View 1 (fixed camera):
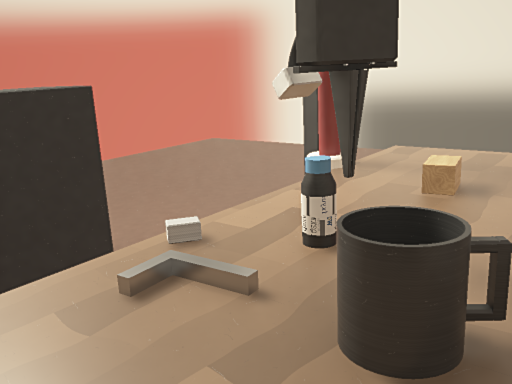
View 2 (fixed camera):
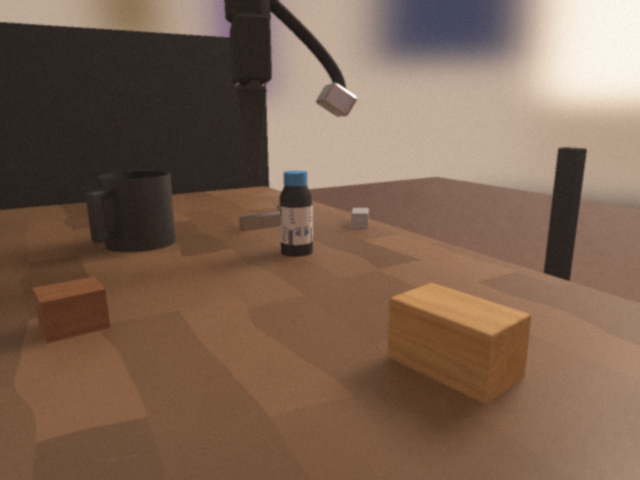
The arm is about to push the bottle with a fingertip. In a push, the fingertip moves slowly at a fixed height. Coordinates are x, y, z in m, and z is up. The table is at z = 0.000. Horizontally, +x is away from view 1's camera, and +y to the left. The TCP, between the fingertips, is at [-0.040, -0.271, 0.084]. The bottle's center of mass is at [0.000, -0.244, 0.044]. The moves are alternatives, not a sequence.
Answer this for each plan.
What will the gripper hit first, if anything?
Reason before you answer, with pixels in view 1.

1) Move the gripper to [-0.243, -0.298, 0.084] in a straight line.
Path of the gripper's tip: [348, 177] to [455, 247]
Height above the table: 0.084 m to 0.084 m
After 0.124 m, a finger hits the mug at [400, 206].
Answer: The mug

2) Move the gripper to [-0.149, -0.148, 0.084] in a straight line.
Path of the gripper's tip: [348, 177] to [221, 214]
Height above the table: 0.084 m to 0.084 m
Nothing is in the way.
Answer: Nothing

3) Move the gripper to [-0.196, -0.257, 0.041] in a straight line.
Path of the gripper's tip: [348, 177] to [370, 282]
Height above the table: 0.084 m to 0.041 m
After 0.125 m, a finger hits the mug at [366, 208].
Answer: The mug

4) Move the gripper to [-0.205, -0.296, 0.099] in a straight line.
Path of the gripper's tip: [348, 177] to [431, 206]
Height above the table: 0.084 m to 0.099 m
Nothing is in the way.
Answer: Nothing

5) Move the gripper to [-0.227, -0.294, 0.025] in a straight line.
Path of the gripper's tip: [348, 177] to [435, 321]
Height above the table: 0.084 m to 0.025 m
After 0.124 m, a finger hits the mug at [398, 205].
Answer: The mug
